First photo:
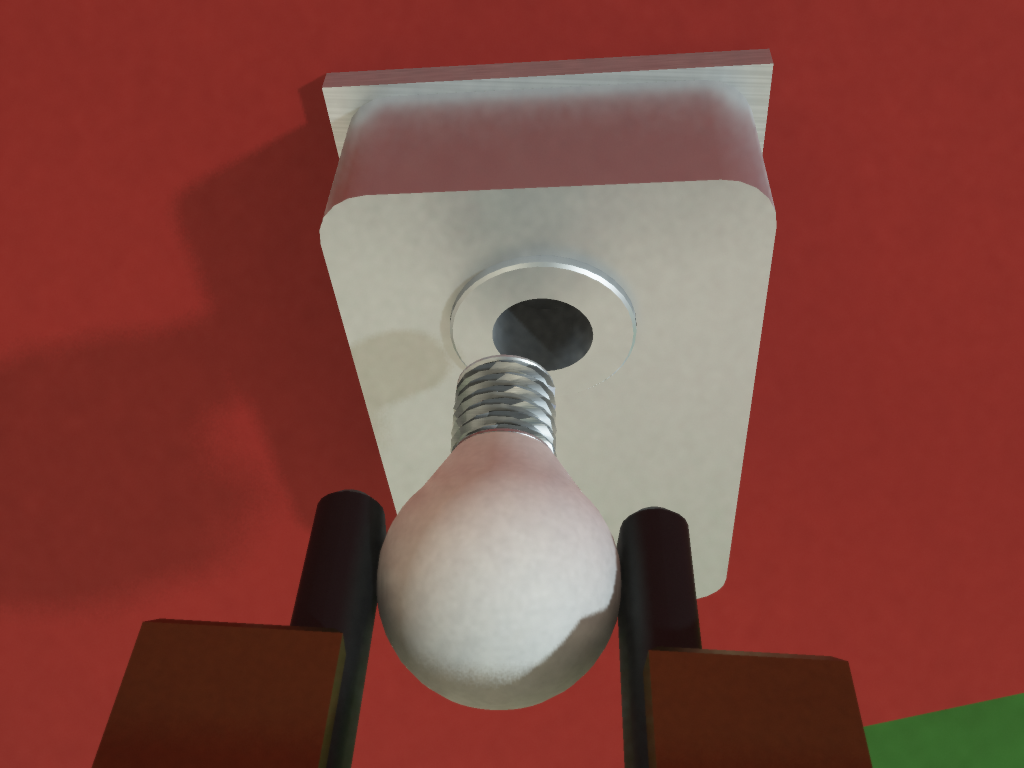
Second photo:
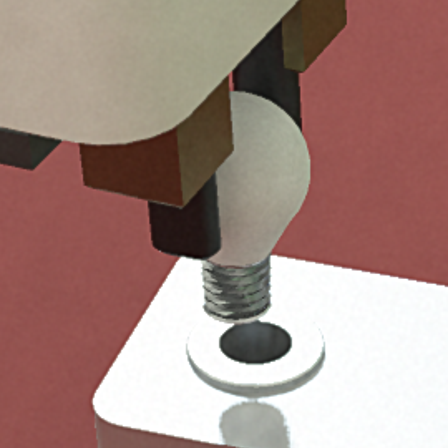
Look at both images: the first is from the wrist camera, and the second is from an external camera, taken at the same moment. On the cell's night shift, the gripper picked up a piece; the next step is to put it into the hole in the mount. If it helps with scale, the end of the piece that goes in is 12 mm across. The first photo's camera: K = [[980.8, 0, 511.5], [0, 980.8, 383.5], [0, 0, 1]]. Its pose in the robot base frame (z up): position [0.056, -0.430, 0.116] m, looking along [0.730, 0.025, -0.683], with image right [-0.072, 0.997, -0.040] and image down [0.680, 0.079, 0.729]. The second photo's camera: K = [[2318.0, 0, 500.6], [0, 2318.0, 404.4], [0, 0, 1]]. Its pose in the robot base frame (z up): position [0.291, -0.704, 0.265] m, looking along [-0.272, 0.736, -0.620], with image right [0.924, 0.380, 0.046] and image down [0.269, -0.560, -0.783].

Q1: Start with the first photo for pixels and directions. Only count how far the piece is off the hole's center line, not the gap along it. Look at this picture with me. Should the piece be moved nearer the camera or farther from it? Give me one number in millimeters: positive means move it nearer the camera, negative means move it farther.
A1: -1.3 mm
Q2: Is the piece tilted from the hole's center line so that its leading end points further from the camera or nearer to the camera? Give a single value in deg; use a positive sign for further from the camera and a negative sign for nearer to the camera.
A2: 0
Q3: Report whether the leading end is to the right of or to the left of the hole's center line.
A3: left
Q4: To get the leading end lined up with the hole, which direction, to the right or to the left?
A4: right
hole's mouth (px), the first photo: (542, 336)
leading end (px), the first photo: (505, 387)
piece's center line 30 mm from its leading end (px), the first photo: (498, 612)
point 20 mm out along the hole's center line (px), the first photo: (539, 459)
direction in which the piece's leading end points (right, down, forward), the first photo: [0.02, -0.73, 0.68]
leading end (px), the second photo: (236, 305)
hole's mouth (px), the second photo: (255, 342)
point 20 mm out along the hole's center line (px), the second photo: (253, 245)
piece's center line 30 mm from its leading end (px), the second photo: (233, 150)
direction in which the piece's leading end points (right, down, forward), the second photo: [-0.05, 0.80, 0.60]
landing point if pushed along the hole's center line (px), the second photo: (238, 354)
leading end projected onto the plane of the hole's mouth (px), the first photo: (509, 327)
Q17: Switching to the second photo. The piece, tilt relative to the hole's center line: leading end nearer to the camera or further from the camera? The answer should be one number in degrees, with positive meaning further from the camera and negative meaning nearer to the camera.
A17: -1
